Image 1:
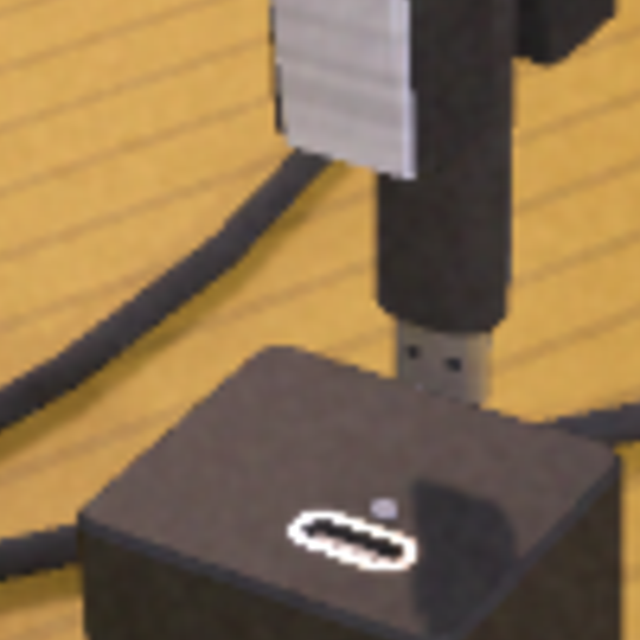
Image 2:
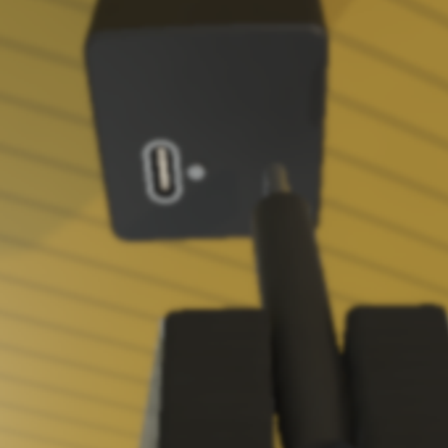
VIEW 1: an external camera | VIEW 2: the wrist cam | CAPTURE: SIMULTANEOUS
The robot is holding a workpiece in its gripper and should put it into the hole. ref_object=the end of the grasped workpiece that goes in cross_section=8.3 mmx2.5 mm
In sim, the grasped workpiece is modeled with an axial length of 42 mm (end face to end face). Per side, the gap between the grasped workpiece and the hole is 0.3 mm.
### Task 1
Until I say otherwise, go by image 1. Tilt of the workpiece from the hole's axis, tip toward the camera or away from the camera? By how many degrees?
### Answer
toward, 3 degrees

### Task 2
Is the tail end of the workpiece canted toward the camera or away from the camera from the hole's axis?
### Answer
away

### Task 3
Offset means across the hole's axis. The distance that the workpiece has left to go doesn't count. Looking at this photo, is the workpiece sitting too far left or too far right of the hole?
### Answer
It's sitting too far right.

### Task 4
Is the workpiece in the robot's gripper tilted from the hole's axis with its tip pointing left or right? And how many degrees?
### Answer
left, 2 degrees

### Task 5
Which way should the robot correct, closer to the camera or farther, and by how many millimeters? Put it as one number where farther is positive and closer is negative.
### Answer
-12.5 mm

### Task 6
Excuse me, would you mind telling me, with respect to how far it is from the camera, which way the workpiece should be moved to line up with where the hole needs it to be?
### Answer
Nearer the camera

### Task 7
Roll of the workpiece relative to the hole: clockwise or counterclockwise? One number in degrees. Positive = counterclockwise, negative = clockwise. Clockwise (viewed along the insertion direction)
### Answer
0
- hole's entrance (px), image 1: (353, 541)
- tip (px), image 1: (441, 388)
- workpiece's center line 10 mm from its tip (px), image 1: (442, 274)
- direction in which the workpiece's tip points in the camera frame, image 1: [0.01, 0.89, 0.46]
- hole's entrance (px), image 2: (162, 172)
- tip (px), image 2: (274, 188)
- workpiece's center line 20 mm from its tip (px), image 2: (293, 300)
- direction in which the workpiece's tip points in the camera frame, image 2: [-0.10, -0.80, 0.59]
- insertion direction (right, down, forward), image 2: [-0.03, -0.80, 0.59]
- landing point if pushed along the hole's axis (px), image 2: (272, 164)
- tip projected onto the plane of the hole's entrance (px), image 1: (442, 443)
